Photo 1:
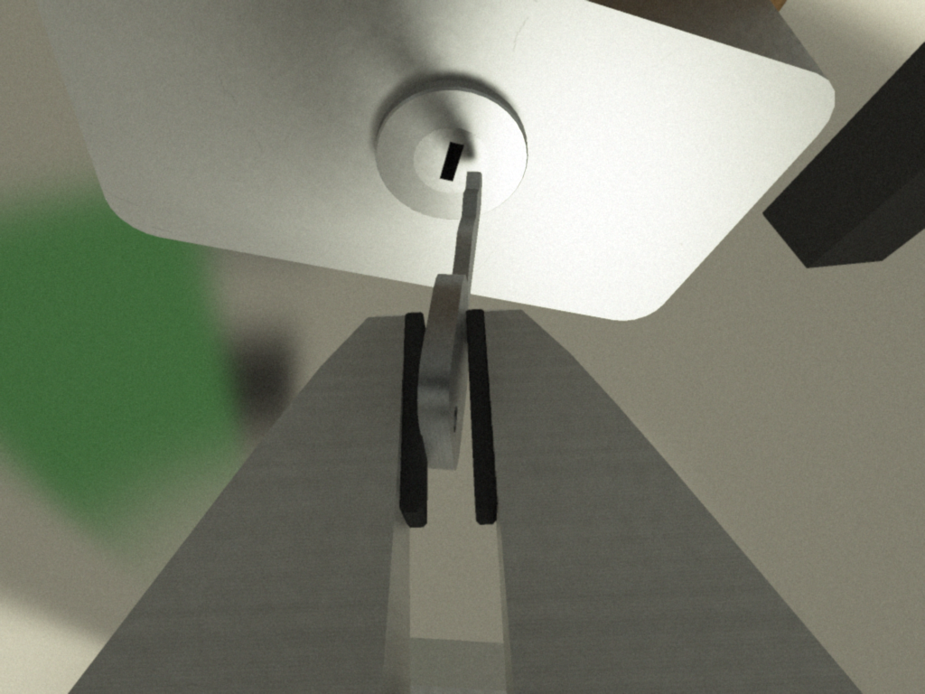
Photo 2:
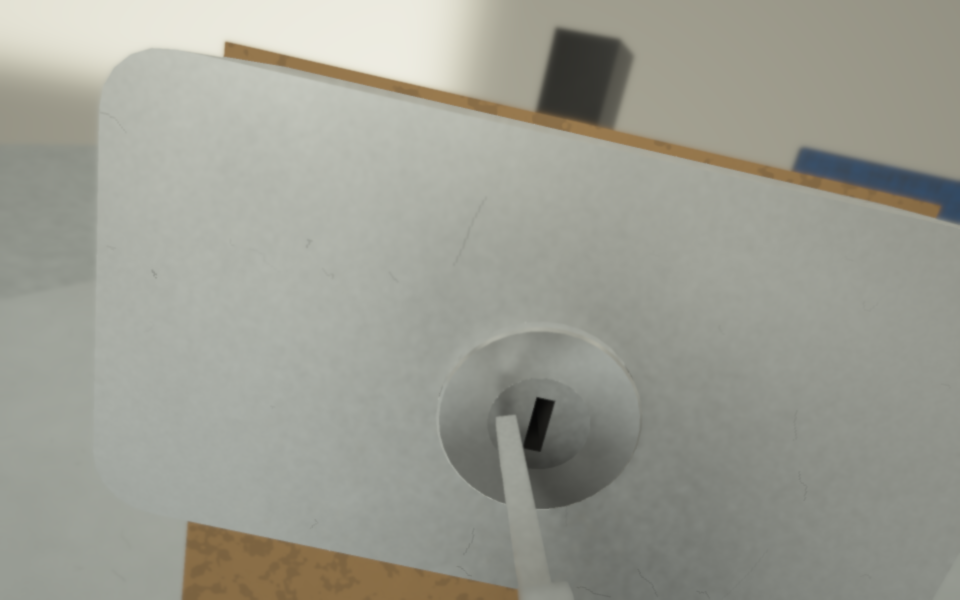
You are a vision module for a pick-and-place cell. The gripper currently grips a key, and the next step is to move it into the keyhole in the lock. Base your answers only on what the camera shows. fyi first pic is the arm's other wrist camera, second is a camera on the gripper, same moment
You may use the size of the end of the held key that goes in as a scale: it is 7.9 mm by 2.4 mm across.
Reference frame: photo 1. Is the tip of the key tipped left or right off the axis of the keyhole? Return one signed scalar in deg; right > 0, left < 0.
5
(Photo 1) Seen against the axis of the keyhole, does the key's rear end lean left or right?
left
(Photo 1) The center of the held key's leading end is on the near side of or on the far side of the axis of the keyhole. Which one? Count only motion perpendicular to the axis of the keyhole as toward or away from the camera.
far side
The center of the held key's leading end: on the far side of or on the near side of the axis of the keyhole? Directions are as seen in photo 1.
far side
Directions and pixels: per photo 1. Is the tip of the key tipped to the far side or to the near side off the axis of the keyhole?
far side
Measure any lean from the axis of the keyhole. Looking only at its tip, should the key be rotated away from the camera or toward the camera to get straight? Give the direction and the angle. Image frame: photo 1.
Toward the camera, 3°
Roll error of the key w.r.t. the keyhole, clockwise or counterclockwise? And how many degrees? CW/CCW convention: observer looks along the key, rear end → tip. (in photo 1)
18 degrees counterclockwise
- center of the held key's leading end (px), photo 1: (475, 179)
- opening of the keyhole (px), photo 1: (451, 162)
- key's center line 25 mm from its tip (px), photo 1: (461, 276)
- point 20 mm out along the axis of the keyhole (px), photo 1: (449, 239)
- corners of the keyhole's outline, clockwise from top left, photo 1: (449, 141), (464, 144), (452, 181), (439, 178)
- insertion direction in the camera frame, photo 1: [0.01, -0.82, 0.57]
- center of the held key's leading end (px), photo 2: (505, 429)
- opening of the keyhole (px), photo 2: (538, 424)
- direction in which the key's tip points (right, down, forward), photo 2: [-0.06, -0.35, 0.93]
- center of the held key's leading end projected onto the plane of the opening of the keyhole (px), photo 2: (505, 417)
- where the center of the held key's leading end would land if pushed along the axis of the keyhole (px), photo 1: (475, 167)
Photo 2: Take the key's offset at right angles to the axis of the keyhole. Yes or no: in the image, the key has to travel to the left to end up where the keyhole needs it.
No
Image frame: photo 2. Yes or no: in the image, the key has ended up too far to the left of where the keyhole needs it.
Yes
